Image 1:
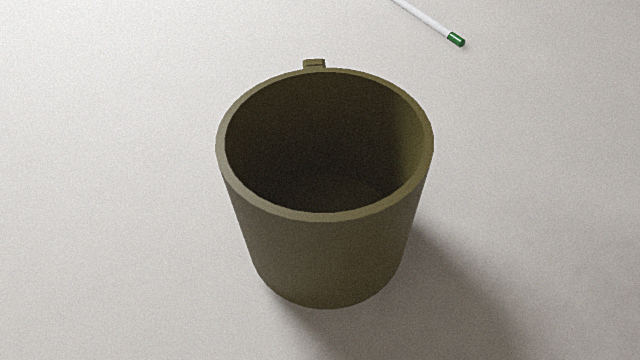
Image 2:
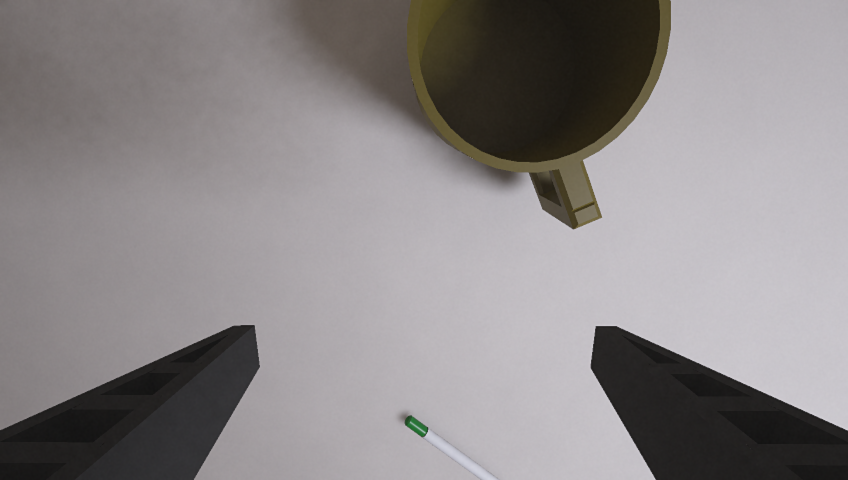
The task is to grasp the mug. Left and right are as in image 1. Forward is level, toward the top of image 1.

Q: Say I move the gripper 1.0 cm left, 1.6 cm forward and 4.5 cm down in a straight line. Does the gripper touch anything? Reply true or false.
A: false
